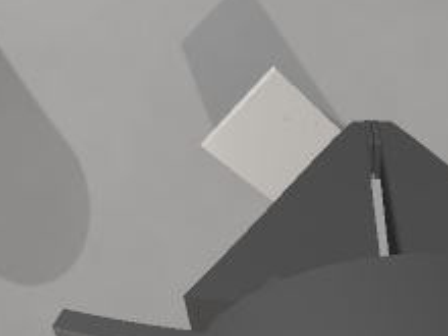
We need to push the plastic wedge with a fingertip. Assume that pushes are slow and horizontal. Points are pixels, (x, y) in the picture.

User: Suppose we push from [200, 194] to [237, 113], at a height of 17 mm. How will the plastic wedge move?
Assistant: It slides, and turns clockwise by about 35° (seen from above).
